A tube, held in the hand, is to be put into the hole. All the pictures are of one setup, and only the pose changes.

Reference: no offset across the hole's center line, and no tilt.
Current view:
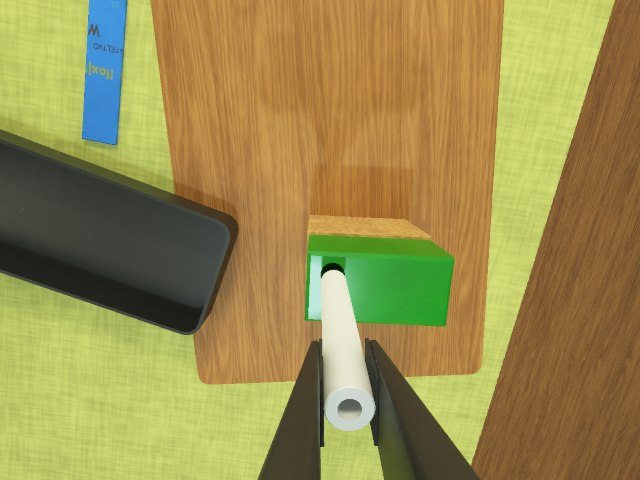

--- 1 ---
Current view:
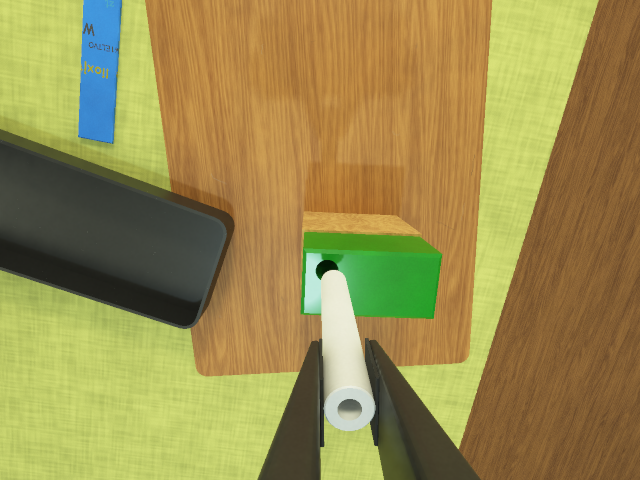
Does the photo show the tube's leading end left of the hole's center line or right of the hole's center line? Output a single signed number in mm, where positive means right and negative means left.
2
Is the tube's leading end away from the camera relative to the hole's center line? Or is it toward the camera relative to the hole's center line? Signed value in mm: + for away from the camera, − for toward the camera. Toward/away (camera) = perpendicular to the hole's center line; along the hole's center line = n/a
-1
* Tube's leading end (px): (333, 282)
